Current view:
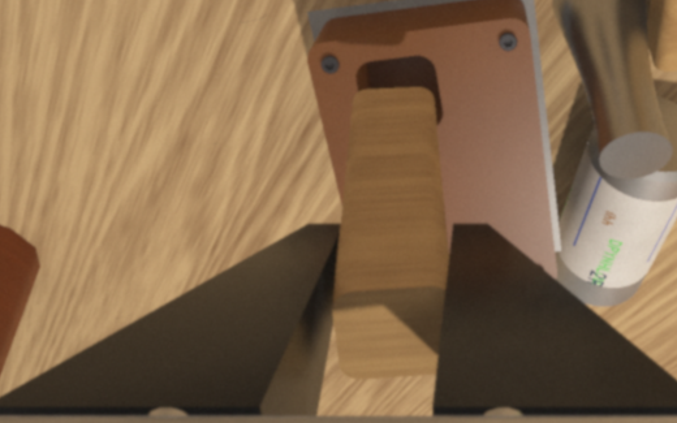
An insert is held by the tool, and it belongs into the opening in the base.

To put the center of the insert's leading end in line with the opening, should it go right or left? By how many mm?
Left, 0.3 mm
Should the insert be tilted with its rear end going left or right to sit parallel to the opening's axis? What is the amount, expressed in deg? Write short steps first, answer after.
Tip at x=395, y=124
50 mm back along its center line: x=395, y=271
If it were straight, that would be at x=366, y=251
The difference has a component of 32.4 px right
At about 6.22 px/mm, that's 32.4 / 6.22 = 5.2 mm
Its rear end leans asin(5.2 / 50) = 6° that way, so its tip points left
So: Left, 6°
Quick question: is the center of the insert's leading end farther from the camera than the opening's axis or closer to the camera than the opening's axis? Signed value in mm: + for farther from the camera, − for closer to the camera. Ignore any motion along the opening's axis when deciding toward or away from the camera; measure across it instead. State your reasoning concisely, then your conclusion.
Tip at x=395, y=124, opening at x=399, y=96
Gap along the axis ≈ 25.5 mm
Pushed straight in, it lands at x=404, y=81
Its miss has a component of 15.0 px closer to the camera
Scale that way ≈ 3.78 px/mm
Offset = 15.0 / 3.78 = 4.0 mm
So: -4.0
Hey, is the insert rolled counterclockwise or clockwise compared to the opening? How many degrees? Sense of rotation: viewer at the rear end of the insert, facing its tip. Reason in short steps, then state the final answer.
Across its tip, its midline runs from x=354, y=126 to x=435, y=122
Matched to the opening, that would run from x=355, y=130 to x=434, y=118
So it's rolled about 7° clockwise
So: Clockwise, 7°
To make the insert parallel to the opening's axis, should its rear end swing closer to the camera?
Yes
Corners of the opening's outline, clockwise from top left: x=352, y=63, x=433, y=53, x=445, y=127, x=368, y=137
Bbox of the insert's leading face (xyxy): [351, 86, 436, 160]
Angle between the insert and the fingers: 6°
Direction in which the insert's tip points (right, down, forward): [-0.10, -0.50, 0.86]
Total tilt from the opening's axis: 7°
